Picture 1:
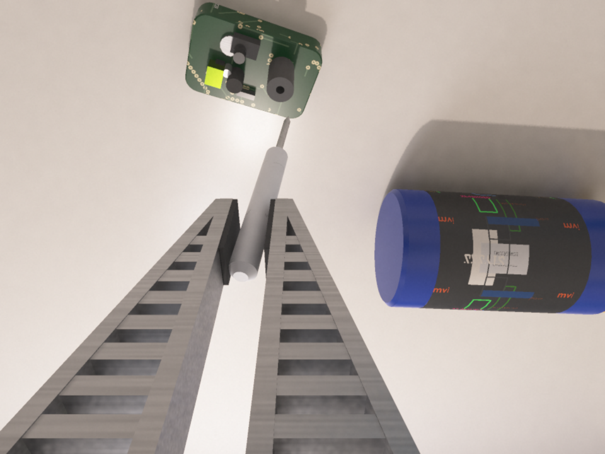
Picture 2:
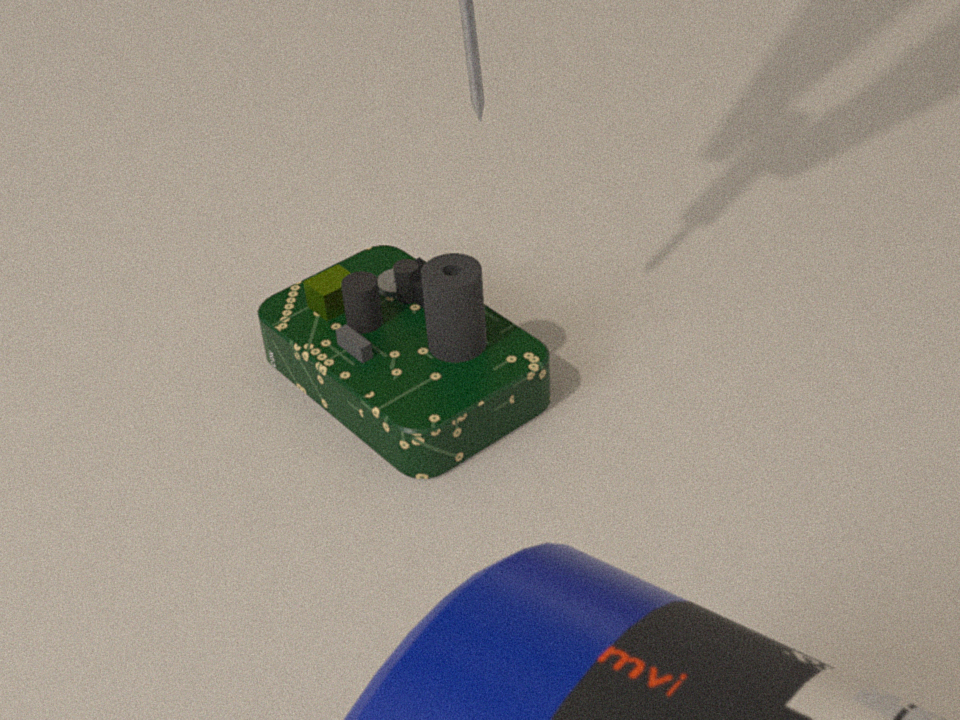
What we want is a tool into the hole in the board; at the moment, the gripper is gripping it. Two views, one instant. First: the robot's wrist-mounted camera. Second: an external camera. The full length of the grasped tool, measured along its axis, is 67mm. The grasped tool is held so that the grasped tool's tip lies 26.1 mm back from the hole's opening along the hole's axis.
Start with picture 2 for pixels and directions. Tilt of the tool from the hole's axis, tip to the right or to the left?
right

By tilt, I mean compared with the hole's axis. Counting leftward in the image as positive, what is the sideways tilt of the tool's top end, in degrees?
3°

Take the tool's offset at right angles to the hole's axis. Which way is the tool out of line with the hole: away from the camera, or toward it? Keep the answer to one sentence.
It is out of line away from the camera.

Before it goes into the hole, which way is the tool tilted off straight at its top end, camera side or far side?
Far side

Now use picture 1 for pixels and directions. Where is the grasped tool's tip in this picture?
(288, 116)

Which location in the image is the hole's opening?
(280, 90)

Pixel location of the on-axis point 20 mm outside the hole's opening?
(278, 120)

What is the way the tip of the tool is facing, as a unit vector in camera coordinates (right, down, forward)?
[0.12, -0.68, 0.72]

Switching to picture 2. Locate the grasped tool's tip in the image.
(480, 121)

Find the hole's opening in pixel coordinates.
(451, 270)

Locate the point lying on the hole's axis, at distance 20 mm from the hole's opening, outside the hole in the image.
(443, 166)

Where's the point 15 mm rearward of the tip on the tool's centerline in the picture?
(469, 27)

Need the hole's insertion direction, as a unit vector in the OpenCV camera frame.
[0.05, 0.77, 0.63]

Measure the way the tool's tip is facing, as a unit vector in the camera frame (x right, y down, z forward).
[0.11, 0.85, 0.52]

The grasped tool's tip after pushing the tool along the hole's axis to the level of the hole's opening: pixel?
(488, 259)

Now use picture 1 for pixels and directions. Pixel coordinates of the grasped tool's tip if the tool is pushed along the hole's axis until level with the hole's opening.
(290, 75)
